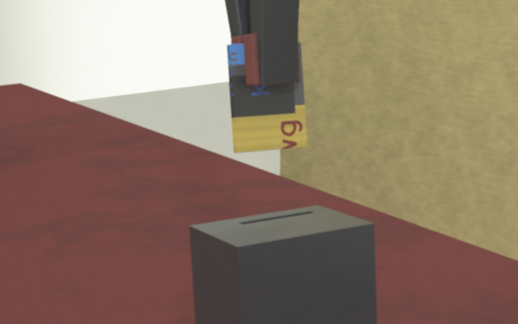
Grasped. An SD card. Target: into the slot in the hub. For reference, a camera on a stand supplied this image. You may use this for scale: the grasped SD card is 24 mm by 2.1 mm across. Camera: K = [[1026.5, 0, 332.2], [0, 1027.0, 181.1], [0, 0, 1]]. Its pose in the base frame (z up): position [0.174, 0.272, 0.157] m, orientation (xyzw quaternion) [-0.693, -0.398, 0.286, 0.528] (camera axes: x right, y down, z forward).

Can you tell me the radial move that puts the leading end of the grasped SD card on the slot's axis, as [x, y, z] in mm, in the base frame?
[-0.1, 1.0, 0.0]

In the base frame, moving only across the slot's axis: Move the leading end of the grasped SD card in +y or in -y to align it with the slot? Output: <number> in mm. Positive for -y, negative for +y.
-1

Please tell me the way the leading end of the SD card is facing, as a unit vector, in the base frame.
[0.21, -0.03, -0.98]

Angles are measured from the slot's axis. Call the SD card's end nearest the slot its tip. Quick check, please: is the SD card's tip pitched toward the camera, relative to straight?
Yes

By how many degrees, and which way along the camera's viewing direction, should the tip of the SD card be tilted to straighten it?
5.6° away from the camera
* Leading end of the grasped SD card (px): x=271, y=149
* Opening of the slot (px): x=277, y=217
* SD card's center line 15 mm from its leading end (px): x=267, y=100
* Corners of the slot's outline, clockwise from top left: x=238, y=222, x=309, y=211, x=314, y=212, x=242, y=224
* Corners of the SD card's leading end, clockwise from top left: x=233, y=152, x=303, y=146, x=307, y=146, x=236, y=153
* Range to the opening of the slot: 31.5 cm
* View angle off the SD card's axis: 86.9°
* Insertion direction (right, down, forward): [0.03, 0.98, 0.19]
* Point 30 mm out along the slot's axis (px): x=272, y=120
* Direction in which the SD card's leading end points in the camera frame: [0.06, 0.99, 0.09]
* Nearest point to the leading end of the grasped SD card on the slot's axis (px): x=273, y=149
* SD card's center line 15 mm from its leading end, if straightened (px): x=268, y=100
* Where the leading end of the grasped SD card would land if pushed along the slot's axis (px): x=274, y=218
